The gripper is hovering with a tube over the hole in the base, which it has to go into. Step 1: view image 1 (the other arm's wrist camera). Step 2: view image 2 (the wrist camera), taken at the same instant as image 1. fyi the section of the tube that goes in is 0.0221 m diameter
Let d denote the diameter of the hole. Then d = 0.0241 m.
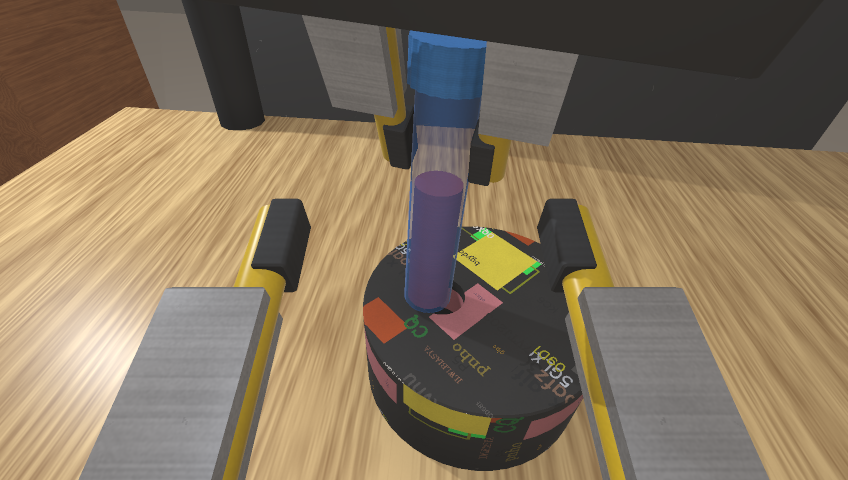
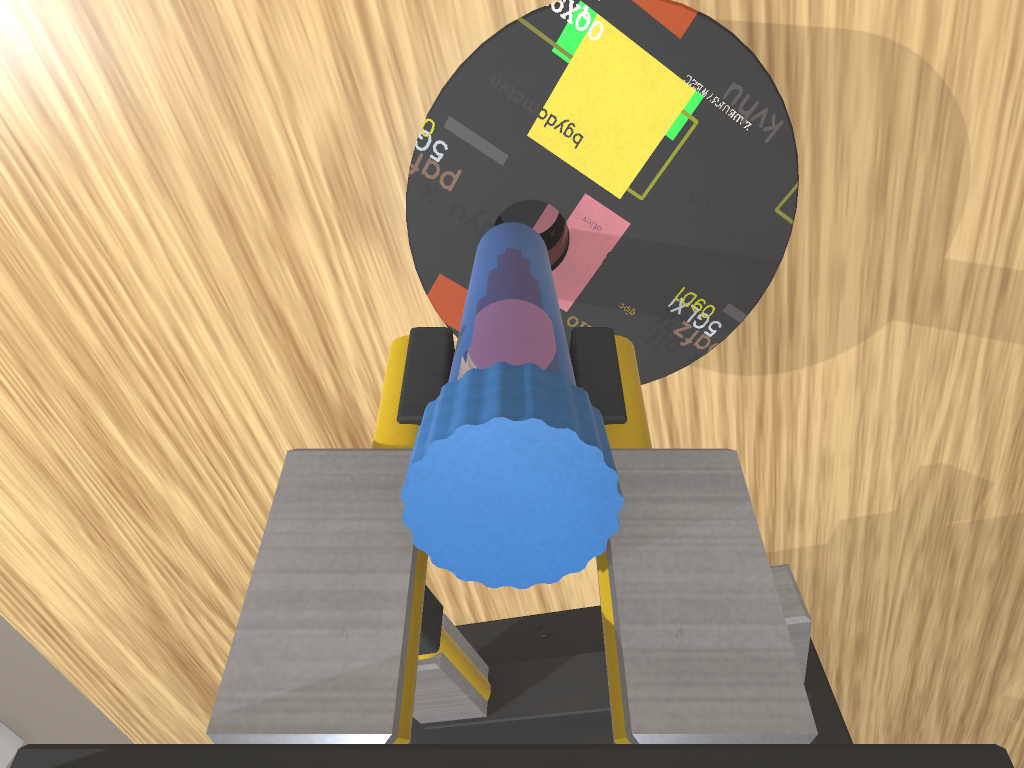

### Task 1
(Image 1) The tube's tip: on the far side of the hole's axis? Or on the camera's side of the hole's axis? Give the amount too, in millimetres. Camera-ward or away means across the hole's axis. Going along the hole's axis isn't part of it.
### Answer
Camera's side, 3.6 mm

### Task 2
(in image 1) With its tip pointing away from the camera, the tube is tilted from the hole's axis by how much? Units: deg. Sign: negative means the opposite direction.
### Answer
-1

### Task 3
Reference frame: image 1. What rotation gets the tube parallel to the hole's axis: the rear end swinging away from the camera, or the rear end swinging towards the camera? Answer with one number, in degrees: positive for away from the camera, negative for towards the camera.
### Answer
-1

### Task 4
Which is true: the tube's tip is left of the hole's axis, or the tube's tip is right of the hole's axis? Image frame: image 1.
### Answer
Left

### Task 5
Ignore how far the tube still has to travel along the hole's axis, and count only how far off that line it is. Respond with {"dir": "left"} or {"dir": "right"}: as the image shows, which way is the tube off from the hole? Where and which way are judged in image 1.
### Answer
{"dir": "left"}
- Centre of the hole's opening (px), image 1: (440, 295)
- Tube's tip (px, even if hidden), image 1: (427, 296)
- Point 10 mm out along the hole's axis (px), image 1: (442, 281)
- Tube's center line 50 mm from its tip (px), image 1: (436, 211)
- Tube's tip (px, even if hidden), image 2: (511, 258)
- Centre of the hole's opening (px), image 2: (530, 240)
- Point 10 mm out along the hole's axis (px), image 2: (530, 249)
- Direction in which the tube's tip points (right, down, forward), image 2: [0.00, -0.48, 0.88]
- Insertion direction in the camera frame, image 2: [0.02, -0.50, 0.87]
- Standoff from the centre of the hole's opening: 2.5 mm
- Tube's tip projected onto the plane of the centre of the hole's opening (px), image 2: (512, 255)
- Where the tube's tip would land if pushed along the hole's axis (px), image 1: (427, 299)
